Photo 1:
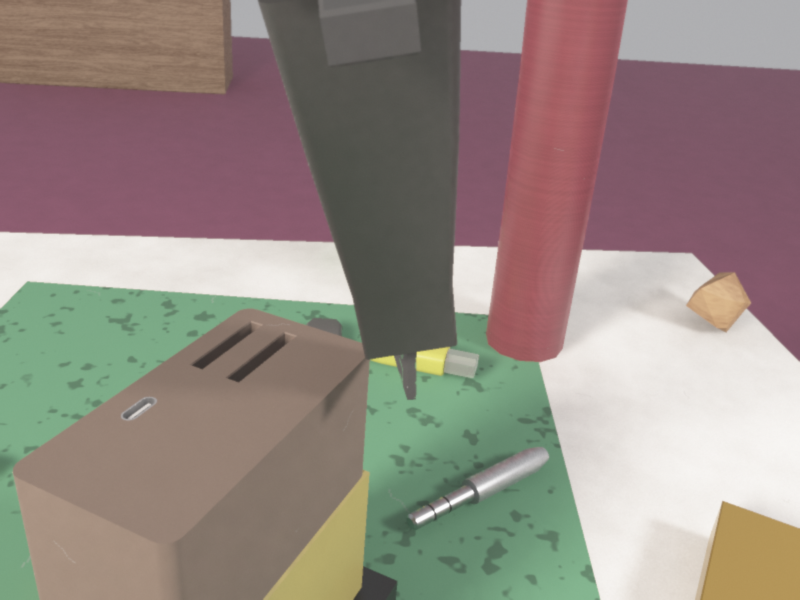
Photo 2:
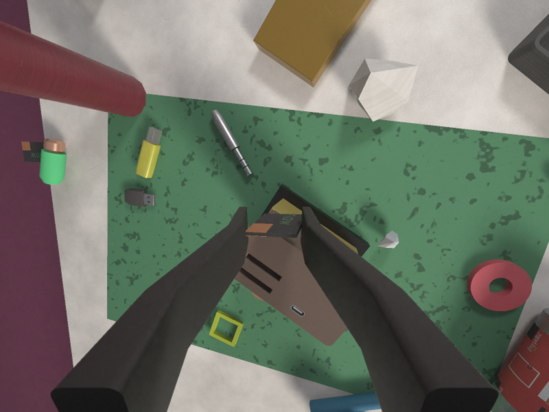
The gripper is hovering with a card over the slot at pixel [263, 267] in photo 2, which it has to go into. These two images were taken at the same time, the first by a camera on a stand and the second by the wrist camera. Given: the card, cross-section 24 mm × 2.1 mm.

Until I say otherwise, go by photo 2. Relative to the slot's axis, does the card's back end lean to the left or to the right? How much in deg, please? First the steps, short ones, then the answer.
Leading end at (284, 215)
30 mm back along its center line: (271, 233)
If it were straight, that would be at (273, 229)
The difference has a component of 2.7 px to the left
At about 2.15 px/mm, that's 2.7 / 2.15 = 1.3 mm
Its back end leans asin(1.3 / 30) = 2° that way, so its leading end points to the right
Answer: left, 2°
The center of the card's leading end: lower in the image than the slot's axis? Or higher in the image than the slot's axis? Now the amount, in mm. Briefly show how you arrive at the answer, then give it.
Leading end at (284, 215), slot at (263, 267)
Gap along the axis ≈ 3.6 mm
Pushed straight in, it lands at (286, 214)
Its miss has a component of 54.3 px toward the top of the picture
Scale that way ≈ 1.6 px/mm
Offset = 54.3 / 1.6 = 33.9 mm
Answer: higher, 33.9 mm
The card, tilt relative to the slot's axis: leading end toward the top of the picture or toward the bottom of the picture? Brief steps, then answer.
Leading end at (284, 215)
30 mm back along its center line: (271, 233)
If it were straight, that would be at (273, 229)
The difference has a component of 4.2 px toward the bottom of the picture
At about 2.13 px/mm, that's 4.2 / 2.13 = 2.0 mm
Its back end leans asin(2.0 / 30) = 4° that way, so its leading end points toward the top of the picture
Answer: up
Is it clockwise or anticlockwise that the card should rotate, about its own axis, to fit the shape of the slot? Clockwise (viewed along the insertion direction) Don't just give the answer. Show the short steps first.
Across its leading end, its midline runs from (264, 215) to (306, 216)
Matched to the slot, that would run from (267, 203) to (302, 227)
So it's rolled about 35° anticlockwise
Answer: clockwise
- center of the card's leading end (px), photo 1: (403, 373)
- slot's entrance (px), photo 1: (262, 355)
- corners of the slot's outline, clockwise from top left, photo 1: (227, 377), (284, 332), (295, 335), (238, 381)
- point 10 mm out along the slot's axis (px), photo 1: (262, 321)
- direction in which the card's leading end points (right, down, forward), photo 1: [0.00, 0.90, 0.44]
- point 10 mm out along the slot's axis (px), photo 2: (259, 274)
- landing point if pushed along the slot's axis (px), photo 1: (401, 385)
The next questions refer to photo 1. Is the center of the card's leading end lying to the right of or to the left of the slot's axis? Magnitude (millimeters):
right, 34.8 mm
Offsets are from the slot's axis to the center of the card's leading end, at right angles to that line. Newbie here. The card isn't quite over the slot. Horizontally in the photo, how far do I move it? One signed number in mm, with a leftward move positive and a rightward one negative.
+34.8 mm
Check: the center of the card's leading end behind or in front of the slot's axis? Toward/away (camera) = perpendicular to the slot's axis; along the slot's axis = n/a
in front
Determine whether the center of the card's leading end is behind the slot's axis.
no
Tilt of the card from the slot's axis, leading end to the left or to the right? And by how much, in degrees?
right, 4°
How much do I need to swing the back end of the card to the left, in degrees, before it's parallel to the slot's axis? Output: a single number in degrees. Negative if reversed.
-4
